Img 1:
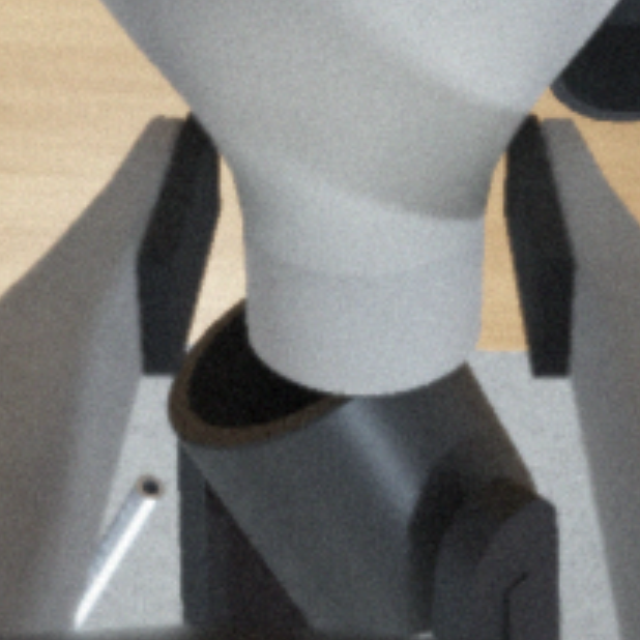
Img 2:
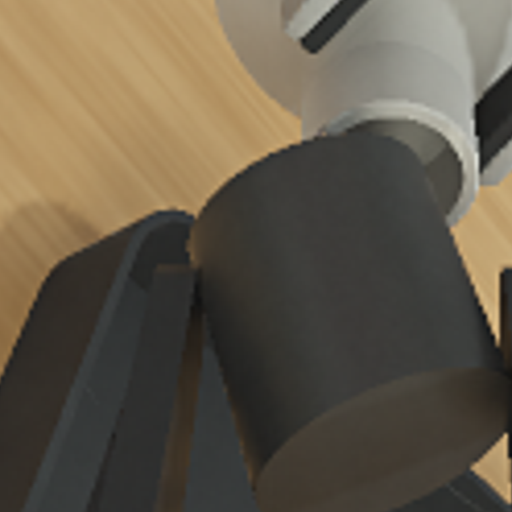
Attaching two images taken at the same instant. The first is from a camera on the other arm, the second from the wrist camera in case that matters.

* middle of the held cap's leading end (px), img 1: (291, 344)
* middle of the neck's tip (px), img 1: (364, 327)
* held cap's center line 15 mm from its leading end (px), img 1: (367, 464)
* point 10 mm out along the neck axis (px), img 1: (366, 423)
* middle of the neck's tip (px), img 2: (389, 179)
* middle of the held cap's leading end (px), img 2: (308, 211)
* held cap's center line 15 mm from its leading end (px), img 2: (354, 345)
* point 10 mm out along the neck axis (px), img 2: (392, 244)
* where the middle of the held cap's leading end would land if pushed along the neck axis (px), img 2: (309, 176)
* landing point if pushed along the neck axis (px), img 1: (288, 291)

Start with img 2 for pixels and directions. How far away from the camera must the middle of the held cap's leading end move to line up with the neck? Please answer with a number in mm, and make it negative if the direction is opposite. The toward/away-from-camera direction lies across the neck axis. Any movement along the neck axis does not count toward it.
0.4

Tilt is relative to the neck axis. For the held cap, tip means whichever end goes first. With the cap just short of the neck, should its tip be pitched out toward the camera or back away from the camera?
Back away from the camera

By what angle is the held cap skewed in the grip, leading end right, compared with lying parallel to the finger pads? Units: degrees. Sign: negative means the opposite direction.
-19

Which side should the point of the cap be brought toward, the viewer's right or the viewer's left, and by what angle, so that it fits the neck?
The viewer's right, 18°

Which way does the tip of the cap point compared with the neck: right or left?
Left
